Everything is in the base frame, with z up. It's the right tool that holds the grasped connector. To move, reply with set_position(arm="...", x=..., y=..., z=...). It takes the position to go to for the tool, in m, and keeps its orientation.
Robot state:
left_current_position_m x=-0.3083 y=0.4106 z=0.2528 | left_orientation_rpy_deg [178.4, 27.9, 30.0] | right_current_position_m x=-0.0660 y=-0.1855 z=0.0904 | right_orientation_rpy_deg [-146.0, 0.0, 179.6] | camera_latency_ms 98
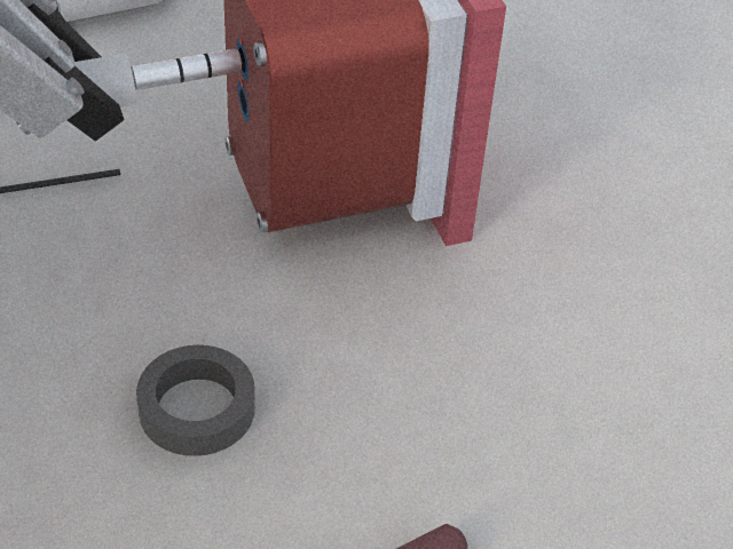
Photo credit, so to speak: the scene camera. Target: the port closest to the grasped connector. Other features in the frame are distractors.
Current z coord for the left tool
0.2528
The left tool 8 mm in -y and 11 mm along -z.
set_position(arm="left", x=-0.3083, y=0.4026, z=0.2418)
